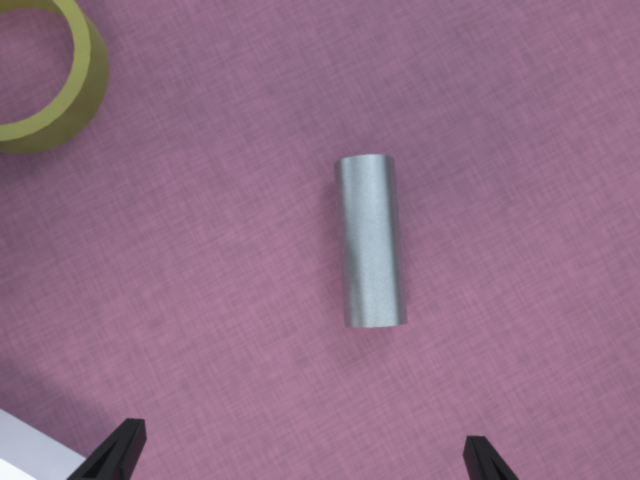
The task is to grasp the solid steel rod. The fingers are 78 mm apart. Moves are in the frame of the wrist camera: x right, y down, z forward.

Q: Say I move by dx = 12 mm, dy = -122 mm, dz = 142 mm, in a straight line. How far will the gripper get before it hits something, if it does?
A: All the way

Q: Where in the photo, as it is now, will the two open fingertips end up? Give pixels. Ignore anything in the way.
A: [262, 94] and [411, 102]

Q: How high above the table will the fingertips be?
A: 17 mm
